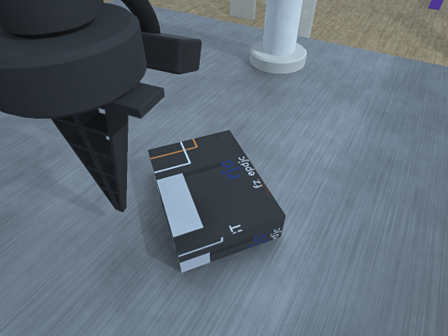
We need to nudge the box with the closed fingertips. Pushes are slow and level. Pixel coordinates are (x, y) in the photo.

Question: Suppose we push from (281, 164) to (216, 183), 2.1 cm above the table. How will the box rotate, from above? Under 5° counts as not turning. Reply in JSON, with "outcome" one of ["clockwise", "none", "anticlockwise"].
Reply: {"outcome": "none"}
